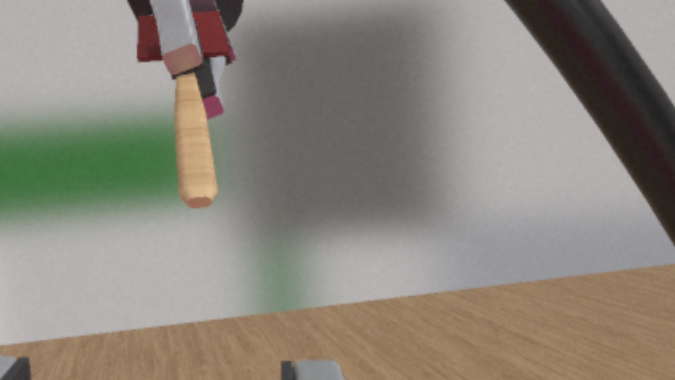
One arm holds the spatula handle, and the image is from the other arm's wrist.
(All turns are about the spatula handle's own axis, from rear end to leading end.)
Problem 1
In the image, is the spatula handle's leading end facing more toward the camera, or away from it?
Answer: Toward
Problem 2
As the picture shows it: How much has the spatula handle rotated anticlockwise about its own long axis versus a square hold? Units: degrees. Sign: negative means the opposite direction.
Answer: -18
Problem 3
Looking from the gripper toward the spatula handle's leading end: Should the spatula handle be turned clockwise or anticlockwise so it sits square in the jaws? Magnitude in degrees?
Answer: Clockwise, 18°
